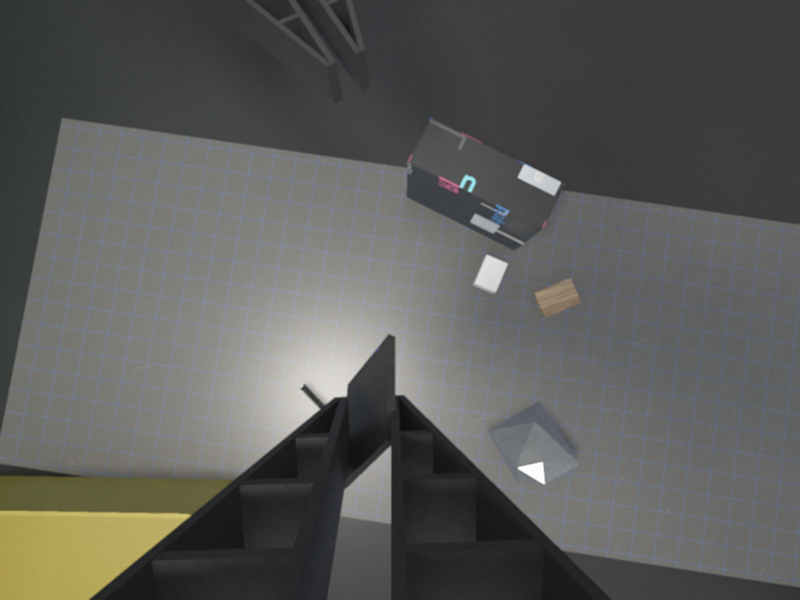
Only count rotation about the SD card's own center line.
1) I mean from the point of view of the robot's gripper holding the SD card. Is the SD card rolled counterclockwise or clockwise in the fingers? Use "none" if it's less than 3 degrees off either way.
Clockwise
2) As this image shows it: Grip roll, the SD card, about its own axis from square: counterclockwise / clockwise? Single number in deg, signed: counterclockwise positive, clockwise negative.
-31
